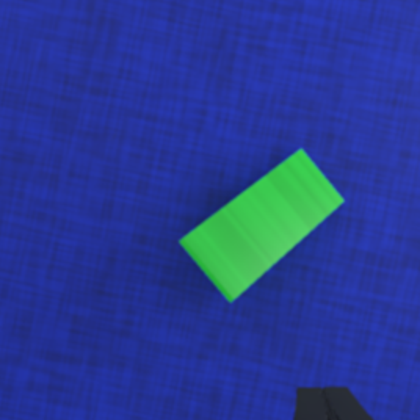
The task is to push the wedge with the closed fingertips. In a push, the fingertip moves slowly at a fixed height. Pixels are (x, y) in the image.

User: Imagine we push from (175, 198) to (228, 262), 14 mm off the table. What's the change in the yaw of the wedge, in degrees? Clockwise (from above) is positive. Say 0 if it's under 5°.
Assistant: -43
